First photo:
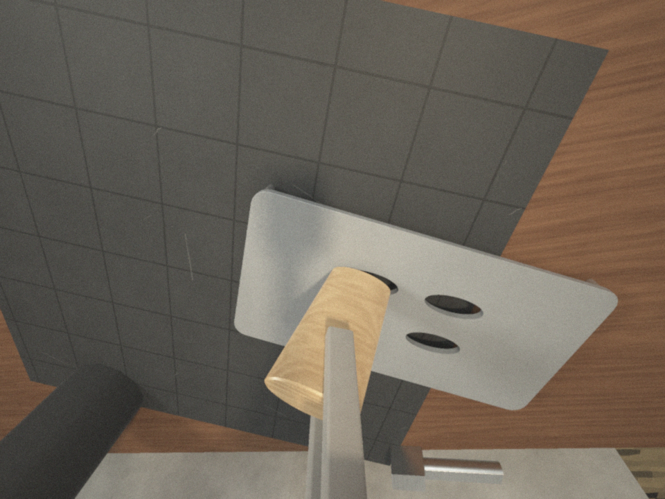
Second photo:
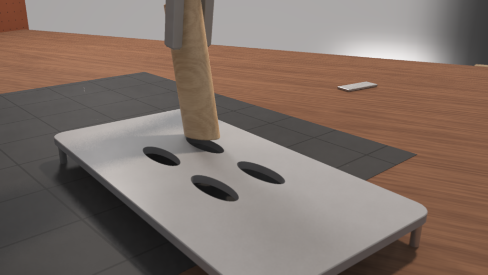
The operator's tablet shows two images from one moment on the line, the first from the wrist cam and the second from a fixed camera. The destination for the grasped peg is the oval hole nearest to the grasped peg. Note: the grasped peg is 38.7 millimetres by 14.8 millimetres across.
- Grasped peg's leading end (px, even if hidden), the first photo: [361, 281]
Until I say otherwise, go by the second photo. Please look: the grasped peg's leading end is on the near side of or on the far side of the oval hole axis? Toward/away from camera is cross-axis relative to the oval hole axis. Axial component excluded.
Far side
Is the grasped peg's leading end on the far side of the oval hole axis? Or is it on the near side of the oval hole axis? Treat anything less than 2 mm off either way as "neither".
Far side
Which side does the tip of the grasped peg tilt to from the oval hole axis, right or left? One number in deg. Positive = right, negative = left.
7
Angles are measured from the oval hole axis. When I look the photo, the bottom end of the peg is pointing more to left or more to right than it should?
right
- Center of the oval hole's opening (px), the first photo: [368, 282]
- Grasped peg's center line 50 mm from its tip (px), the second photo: [190, 63]
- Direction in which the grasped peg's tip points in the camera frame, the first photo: [0.30, -0.43, 0.85]
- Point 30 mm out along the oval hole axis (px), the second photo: [203, 101]
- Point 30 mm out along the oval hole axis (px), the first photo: [368, 312]
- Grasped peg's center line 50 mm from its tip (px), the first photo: [338, 333]
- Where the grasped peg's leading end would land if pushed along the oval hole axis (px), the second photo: [201, 141]
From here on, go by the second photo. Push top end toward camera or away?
toward
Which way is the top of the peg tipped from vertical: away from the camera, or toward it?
away
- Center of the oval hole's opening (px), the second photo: [204, 144]
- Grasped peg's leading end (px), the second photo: [201, 136]
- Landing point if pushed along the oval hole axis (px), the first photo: [361, 277]
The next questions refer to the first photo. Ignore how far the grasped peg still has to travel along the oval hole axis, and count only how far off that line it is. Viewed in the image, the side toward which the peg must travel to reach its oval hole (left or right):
Right
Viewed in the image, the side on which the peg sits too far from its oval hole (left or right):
Left
